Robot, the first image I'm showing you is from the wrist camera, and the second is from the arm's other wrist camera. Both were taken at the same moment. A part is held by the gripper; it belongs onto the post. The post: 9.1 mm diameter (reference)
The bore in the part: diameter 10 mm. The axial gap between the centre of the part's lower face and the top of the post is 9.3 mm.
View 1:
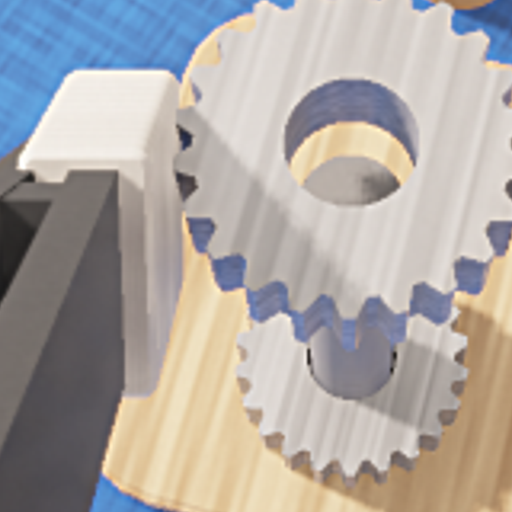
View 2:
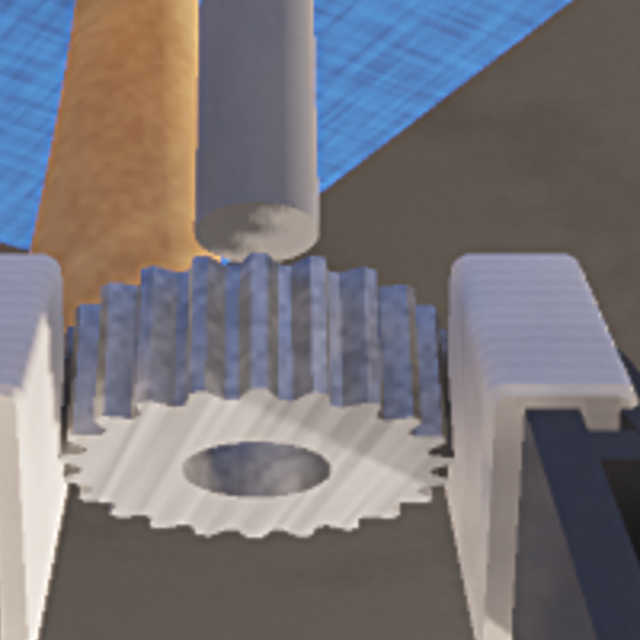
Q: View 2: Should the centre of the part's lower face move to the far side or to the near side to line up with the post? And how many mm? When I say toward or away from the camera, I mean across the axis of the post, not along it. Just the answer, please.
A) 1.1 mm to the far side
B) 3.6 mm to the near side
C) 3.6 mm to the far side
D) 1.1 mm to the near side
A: A
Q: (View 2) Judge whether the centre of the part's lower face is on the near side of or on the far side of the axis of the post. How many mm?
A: 1.1 mm to the near side
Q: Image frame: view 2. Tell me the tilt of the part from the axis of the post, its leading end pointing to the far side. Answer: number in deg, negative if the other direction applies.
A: 0
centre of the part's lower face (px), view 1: (351,182)
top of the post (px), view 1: (351,206)
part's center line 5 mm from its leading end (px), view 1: (351,161)
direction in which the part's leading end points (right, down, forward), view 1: [0.00, 0.40, 0.92]
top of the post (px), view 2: (256,233)
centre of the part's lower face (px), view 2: (256,343)
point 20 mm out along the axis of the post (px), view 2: (256,496)
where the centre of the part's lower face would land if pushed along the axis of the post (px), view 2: (256,226)
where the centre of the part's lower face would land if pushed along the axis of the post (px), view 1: (351,218)
